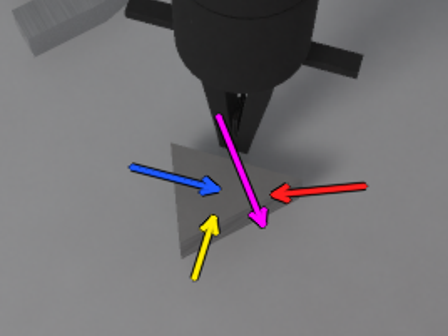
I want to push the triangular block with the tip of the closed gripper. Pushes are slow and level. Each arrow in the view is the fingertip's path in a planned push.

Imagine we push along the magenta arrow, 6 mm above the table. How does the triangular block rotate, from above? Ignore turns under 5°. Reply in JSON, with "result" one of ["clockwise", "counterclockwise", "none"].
{"result": "clockwise"}
